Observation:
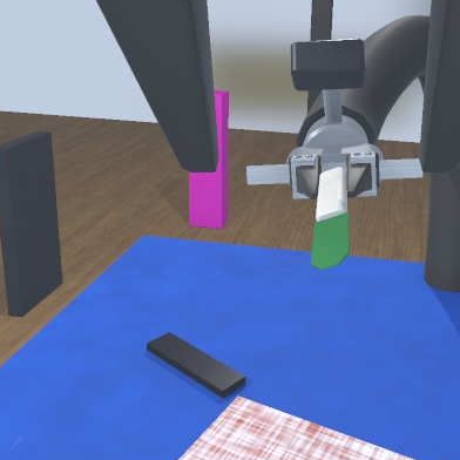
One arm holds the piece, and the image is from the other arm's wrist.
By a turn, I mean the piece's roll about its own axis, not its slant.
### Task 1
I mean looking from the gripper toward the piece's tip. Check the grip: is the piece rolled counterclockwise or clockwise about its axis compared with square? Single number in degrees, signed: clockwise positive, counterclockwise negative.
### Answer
+17.2
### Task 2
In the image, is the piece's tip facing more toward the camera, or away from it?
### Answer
Toward
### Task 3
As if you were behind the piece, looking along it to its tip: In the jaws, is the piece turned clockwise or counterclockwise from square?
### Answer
Clockwise
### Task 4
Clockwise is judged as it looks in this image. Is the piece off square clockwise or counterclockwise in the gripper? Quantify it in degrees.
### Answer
17.2° counterclockwise
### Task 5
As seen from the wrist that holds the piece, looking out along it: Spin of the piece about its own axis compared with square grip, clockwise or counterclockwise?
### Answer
Clockwise
